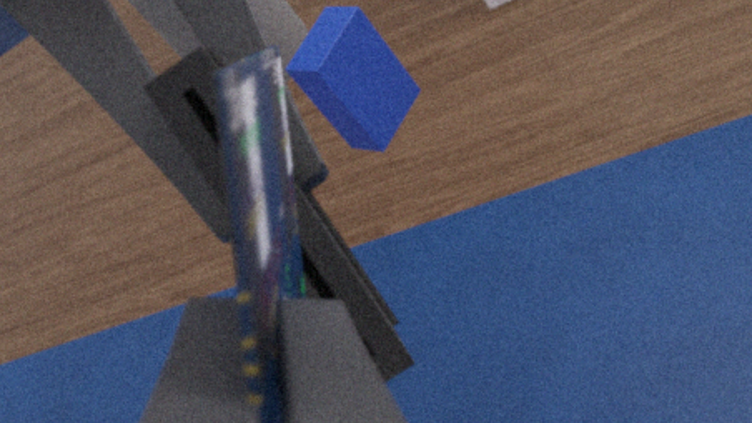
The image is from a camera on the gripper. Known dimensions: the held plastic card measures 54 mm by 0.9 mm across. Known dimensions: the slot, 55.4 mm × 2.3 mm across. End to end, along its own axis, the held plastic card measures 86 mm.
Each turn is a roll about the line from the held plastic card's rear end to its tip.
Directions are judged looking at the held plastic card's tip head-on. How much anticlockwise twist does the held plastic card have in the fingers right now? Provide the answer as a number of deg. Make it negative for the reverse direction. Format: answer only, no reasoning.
-7.9
